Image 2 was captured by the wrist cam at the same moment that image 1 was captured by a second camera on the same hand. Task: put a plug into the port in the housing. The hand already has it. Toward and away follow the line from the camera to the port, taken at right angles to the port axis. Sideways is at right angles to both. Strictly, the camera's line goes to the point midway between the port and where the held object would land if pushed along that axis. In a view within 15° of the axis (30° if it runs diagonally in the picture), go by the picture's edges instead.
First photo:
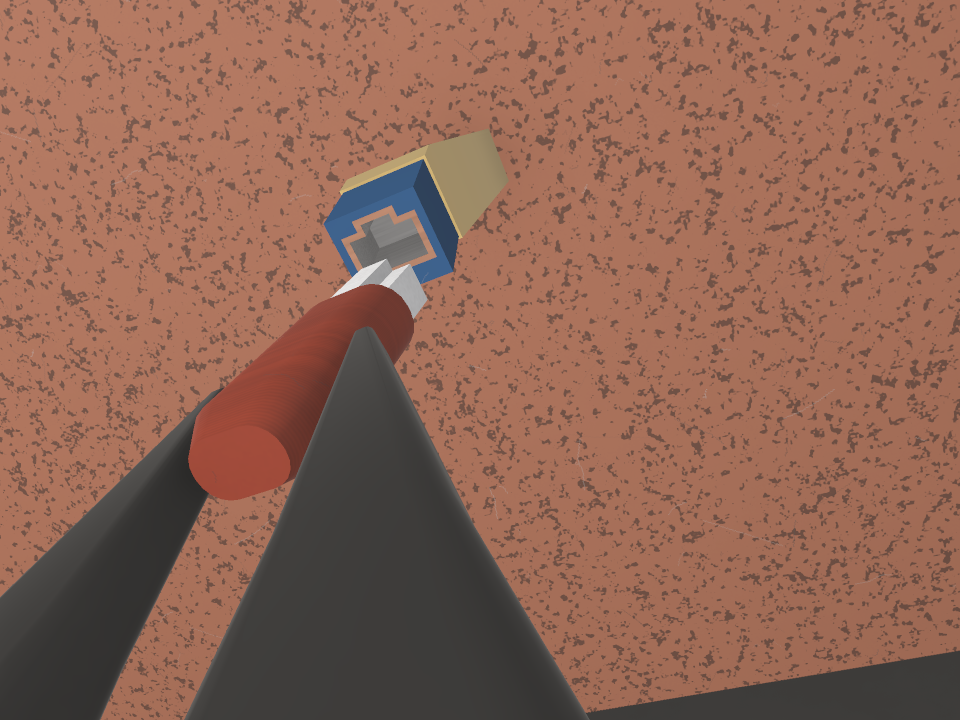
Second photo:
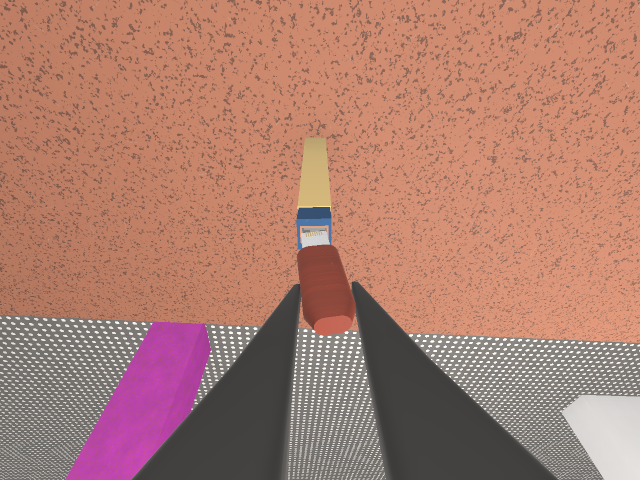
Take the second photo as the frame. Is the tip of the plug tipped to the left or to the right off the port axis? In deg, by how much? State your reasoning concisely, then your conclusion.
Tip at (313, 237)
50 mm back along its center line: (331, 317)
If it were straight, that would be at (311, 302)
The difference has a component of 20.2 px to the right
At about 3.17 px/mm, that's 20.2 / 3.17 = 6.4 mm
Its rear end leans asin(6.4 / 50) = 7° that way, so its tip points to the left
Answer: Left, 7°
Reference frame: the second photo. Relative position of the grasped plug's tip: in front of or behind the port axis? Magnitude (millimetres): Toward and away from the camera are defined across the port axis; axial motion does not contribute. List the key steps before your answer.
The second photo: tip at (313, 237), port at (314, 234)
The first photo: tip at (389, 293), port at (389, 248)
Let g be the gap along the axis, d the offset away from the second photo's camera, and s the offset to the right in the second photo
s ≈ -0.3 mm
In the second photo it looks 1.6 mm out along the axis: 0.39 g + 0.92 d = 1.6
In the first photo it looks 6.9 mm out along the axis: 0.38 g - 0.68 d + 0.63 s = 6.9
Solving: g = 12.4 mm, d = -3.5 mm
Answer: In front, 3.5 mm
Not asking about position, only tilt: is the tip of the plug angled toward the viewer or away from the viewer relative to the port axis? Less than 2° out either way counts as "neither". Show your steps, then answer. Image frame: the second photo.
Tip at (313, 237)
50 mm back along its center line: (331, 317)
If it were straight, that would be at (311, 302)
The difference has a component of 15.4 px away from the viewer
At about 2.58 px/mm, that's 15.4 / 2.58 = 6.0 mm
Its rear end leans asin(6.0 / 50) = 7° that way, so its tip points toward the viewer
Answer: Toward
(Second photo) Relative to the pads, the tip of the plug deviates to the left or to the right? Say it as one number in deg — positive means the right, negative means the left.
-7
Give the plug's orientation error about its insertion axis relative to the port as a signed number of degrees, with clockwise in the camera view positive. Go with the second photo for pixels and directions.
-2°
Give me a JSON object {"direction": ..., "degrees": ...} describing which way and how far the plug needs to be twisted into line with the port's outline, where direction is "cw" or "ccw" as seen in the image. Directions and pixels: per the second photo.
{"direction": "cw", "degrees": 2}
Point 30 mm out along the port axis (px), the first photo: (361, 321)
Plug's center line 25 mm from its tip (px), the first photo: (335, 353)
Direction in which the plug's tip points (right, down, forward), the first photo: [0.19, -0.41, 0.89]
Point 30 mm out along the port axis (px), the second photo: (313, 262)
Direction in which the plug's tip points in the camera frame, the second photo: [-0.13, -0.52, 0.85]
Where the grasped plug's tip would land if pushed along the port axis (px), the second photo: (314, 227)
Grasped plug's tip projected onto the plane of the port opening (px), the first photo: (398, 265)
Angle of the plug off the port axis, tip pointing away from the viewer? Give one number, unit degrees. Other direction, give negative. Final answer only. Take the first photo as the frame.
0
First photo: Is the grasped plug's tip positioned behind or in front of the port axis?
Behind
